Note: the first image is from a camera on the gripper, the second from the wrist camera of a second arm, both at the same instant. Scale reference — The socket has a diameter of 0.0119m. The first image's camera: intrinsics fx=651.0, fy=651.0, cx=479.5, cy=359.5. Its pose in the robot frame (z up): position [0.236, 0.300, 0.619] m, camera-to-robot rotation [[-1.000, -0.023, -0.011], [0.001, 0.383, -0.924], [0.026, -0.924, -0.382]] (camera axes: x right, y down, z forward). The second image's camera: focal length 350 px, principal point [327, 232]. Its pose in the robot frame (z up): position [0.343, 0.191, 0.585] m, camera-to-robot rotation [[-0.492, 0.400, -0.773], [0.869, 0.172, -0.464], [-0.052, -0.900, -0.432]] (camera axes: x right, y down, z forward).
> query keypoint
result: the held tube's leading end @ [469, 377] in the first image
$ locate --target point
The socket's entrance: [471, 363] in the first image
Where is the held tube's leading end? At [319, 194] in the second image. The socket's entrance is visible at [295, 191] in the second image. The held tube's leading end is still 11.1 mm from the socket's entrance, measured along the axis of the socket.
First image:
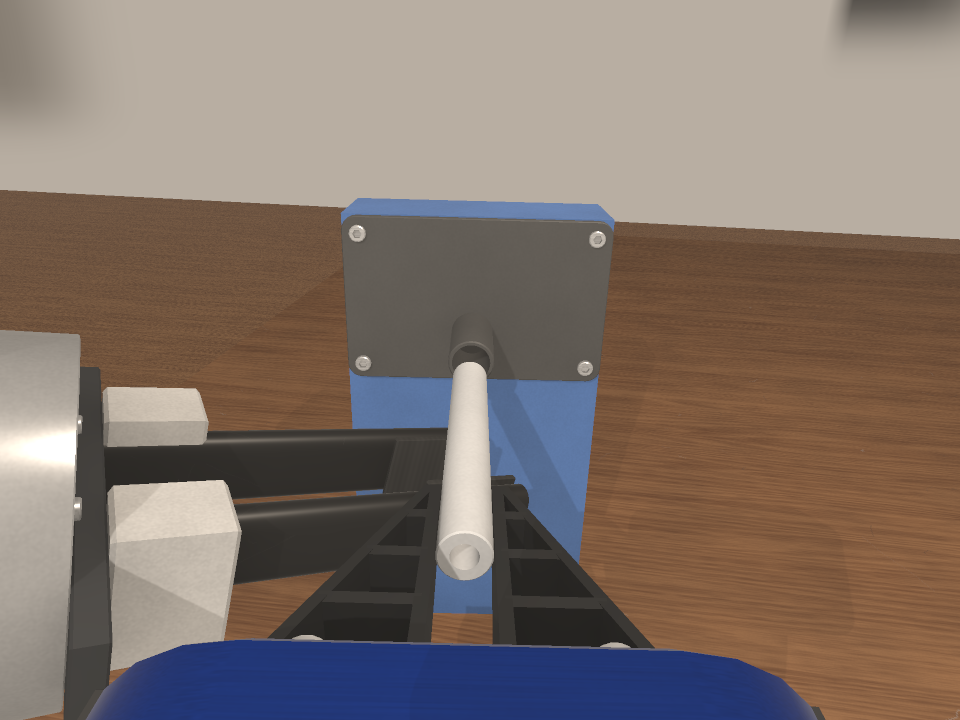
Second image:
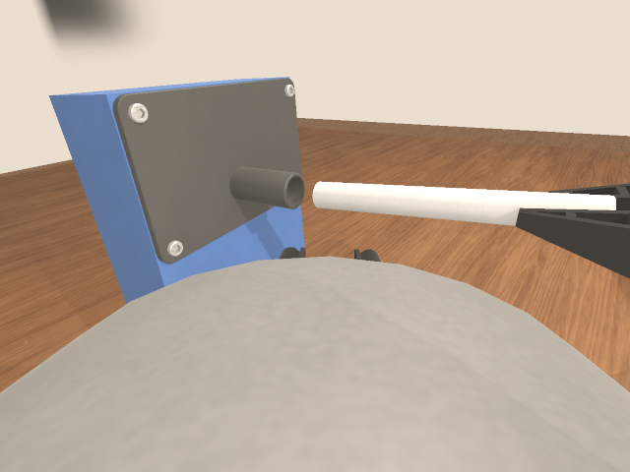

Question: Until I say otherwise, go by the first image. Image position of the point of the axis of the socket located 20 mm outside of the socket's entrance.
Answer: [470, 390]
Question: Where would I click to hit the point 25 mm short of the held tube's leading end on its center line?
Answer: [468, 411]
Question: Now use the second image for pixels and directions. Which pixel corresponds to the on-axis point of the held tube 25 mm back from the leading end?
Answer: [382, 199]
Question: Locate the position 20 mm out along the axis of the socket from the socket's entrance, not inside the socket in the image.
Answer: [341, 197]
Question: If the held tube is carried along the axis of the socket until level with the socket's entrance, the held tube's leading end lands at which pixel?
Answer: [295, 191]
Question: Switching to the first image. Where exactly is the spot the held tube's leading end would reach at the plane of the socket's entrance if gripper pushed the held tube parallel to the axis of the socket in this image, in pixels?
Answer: [470, 363]
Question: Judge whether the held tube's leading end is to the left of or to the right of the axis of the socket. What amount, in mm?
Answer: Left, 0.3 mm
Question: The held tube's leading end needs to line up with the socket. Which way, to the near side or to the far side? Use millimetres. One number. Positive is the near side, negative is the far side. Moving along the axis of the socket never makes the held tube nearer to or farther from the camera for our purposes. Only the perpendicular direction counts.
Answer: 0.0
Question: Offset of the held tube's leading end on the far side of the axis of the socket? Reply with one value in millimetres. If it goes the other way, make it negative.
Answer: 0.0
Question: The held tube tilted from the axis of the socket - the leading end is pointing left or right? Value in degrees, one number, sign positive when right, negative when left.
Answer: 0
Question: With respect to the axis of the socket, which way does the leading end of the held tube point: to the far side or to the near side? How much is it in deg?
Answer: Far side, 4°
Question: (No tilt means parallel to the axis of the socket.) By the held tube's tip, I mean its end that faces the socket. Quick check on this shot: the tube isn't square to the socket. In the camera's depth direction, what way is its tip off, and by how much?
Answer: Away from the camera, 4°
